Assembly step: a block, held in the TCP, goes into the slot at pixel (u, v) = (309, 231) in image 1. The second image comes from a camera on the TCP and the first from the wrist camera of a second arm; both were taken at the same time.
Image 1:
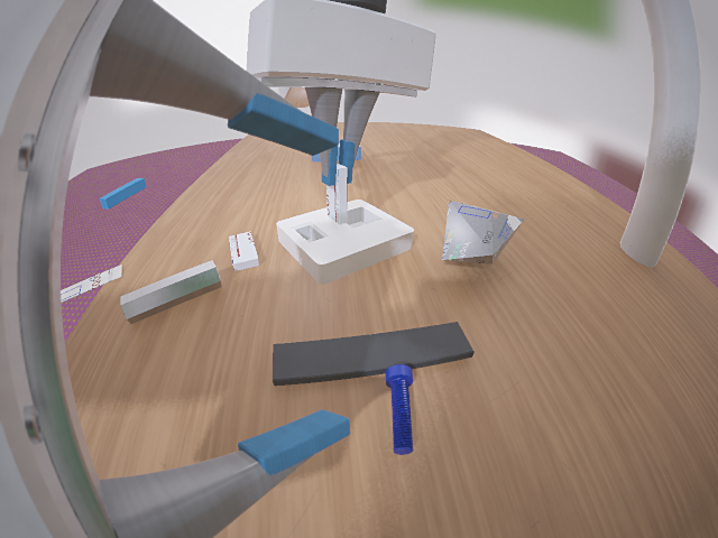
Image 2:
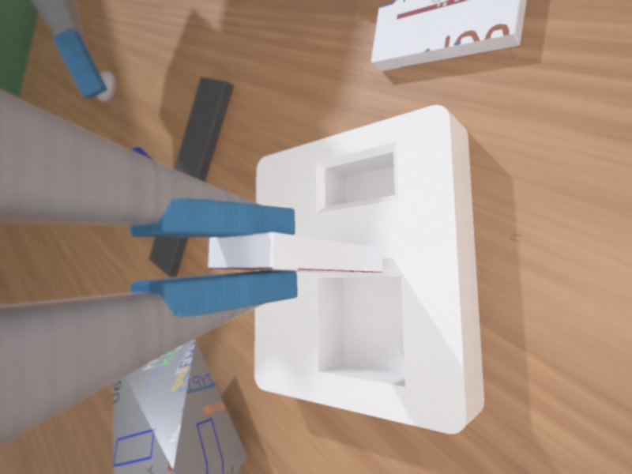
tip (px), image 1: (337, 219)
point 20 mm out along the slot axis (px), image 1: (307, 206)
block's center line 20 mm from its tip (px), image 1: (336, 195)
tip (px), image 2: (353, 260)
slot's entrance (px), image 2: (353, 179)
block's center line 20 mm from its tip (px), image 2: (310, 257)
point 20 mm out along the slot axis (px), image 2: (312, 163)
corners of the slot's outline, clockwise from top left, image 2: (320, 167), (390, 149), (391, 194), (321, 205)
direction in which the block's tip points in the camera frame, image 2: [0.61, 0.09, 0.79]
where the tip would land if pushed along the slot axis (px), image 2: (357, 261)
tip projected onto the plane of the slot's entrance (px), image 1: (337, 222)

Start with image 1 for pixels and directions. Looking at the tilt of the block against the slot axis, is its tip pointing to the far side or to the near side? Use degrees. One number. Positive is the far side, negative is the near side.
-0.9

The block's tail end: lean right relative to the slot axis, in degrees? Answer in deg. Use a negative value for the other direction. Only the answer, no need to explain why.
-0.5

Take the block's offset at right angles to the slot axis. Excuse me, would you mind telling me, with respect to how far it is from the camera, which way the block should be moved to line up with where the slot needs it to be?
Nearer the camera

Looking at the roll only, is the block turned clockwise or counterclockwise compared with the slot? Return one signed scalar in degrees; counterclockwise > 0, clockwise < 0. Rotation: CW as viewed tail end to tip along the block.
-1.6

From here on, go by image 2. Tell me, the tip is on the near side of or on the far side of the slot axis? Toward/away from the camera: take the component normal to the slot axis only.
near side

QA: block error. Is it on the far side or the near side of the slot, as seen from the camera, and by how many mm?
Near side, 8 mm
